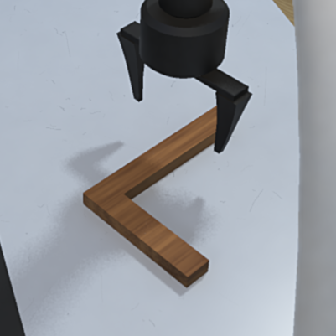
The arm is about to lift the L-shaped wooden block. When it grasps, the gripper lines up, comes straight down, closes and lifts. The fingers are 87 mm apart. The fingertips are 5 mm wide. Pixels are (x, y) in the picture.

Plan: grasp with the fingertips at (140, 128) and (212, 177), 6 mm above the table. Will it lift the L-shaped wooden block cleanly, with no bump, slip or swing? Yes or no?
Yes
